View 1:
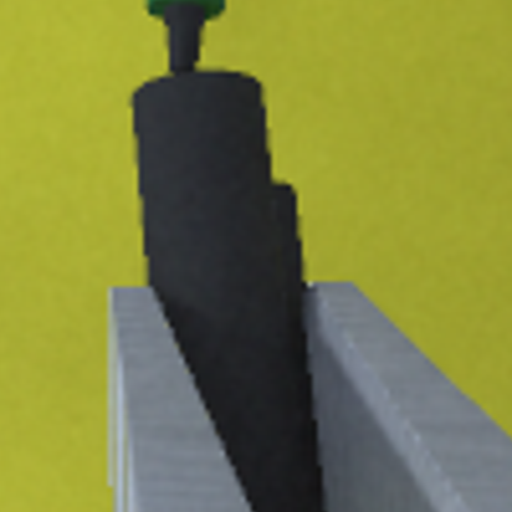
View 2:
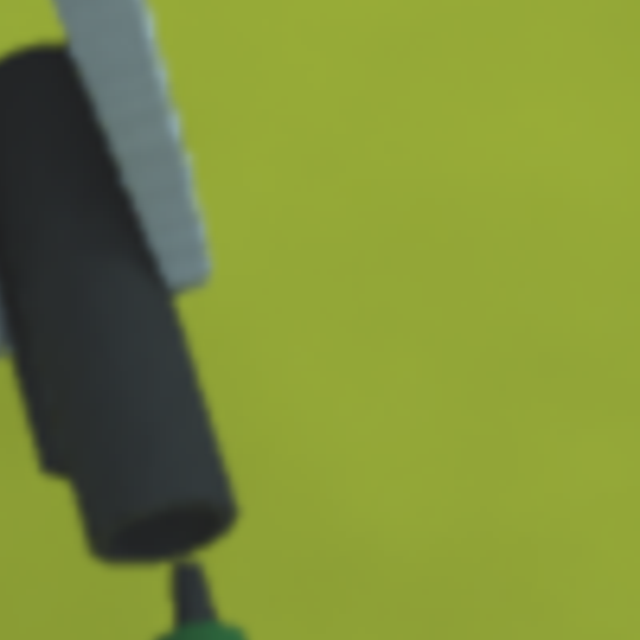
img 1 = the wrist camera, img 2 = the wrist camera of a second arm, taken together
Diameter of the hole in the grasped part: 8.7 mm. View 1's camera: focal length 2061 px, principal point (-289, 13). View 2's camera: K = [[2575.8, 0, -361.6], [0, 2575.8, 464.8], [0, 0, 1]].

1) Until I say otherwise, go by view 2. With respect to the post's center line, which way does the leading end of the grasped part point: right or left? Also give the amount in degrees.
Right, 6°

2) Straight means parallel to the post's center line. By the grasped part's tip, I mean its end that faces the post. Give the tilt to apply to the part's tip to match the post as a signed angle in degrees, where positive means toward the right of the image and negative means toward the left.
-6°
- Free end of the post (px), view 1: (183, 72)
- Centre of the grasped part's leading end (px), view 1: (196, 89)
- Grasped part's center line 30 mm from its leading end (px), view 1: (228, 421)
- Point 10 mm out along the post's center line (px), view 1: (180, 177)
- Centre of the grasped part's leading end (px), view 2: (164, 534)
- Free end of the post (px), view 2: (186, 565)
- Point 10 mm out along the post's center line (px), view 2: (167, 447)
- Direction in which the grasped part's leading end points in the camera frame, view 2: [0.16, 0.88, -0.46]
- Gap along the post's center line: 2.1 mm
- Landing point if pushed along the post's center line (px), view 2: (168, 560)
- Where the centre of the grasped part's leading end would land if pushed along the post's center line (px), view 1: (196, 67)
